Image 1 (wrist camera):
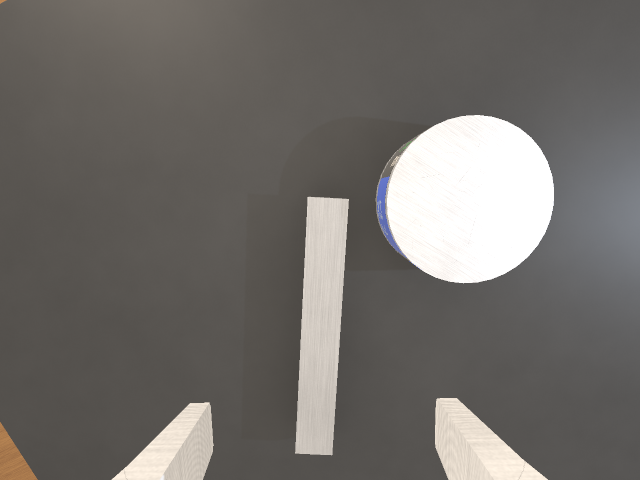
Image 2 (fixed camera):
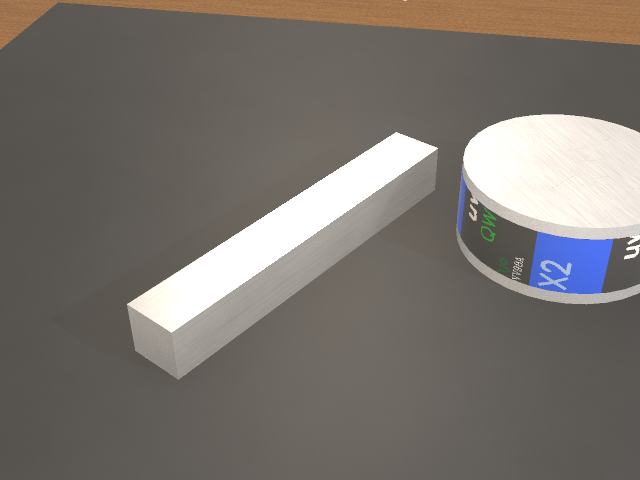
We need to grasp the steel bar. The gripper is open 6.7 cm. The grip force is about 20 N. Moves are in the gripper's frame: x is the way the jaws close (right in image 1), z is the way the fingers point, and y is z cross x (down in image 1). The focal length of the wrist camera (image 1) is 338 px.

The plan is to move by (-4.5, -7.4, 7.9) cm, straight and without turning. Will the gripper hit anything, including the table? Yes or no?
No

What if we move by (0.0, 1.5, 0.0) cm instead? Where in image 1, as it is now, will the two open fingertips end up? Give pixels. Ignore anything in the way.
(215, 471) and (434, 467)

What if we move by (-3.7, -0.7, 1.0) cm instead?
(108, 387) and (312, 384)

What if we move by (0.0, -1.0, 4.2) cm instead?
(242, 336) and (401, 333)
